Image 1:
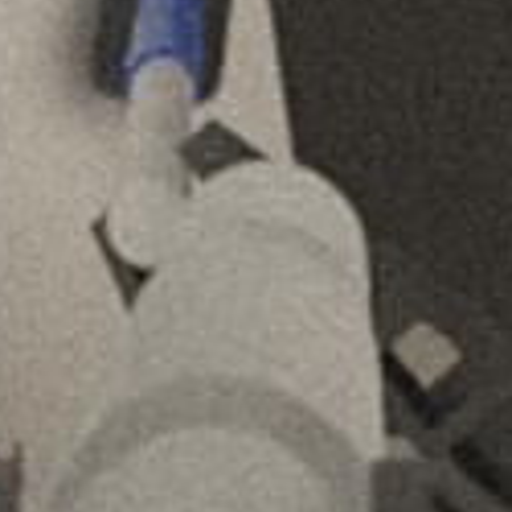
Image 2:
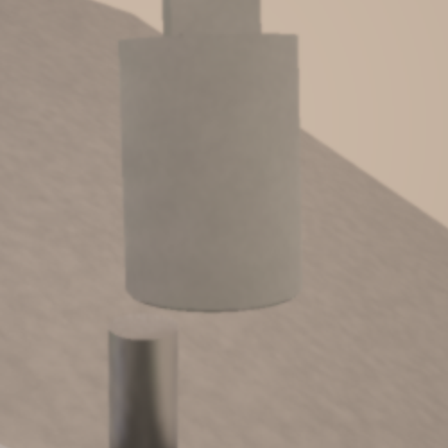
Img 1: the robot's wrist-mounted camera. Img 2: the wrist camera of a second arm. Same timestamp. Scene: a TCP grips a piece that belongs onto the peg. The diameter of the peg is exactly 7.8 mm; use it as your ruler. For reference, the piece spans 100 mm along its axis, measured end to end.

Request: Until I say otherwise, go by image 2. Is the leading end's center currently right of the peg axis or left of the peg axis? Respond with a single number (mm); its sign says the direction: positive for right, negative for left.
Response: 7.3
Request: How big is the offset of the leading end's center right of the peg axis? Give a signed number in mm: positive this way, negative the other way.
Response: 7.3
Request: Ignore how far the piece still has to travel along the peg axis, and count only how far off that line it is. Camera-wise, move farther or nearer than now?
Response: Farther
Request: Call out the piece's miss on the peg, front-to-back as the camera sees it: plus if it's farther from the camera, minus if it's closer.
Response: -7.7 mm
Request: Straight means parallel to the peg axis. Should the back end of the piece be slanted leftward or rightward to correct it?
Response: It should be slanted rightward.
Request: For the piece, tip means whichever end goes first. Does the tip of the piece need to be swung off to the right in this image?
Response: No.
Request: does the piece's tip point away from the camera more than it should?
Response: no
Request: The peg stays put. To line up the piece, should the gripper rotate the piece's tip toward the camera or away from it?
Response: Rotate the tip 5° away from the camera.
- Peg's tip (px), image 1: [149, 224]
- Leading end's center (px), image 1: [267, 261]
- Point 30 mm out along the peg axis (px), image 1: [140, 321]
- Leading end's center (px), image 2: [213, 288]
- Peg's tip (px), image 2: [143, 326]
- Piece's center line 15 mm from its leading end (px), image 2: [209, 138]
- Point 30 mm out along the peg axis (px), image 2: [143, 52]
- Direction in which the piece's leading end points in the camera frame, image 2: [0.03, 1.00, 0.06]
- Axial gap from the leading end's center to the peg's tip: 7.0 mm
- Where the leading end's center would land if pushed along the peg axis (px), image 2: [212, 356]
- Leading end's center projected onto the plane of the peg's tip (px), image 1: [264, 240]
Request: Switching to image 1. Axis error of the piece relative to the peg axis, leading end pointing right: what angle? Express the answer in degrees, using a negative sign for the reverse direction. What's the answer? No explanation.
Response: 4
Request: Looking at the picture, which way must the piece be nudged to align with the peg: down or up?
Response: Up
